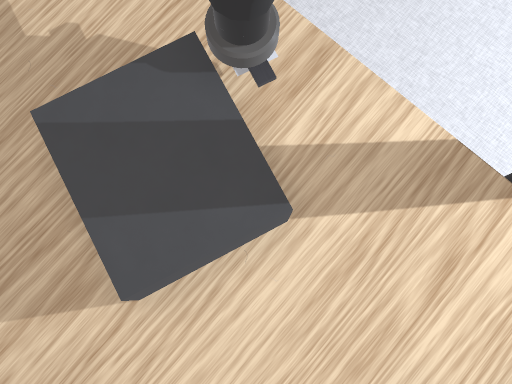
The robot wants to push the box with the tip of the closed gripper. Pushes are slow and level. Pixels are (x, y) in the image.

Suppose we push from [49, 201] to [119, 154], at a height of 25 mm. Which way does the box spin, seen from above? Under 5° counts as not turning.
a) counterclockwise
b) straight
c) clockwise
c
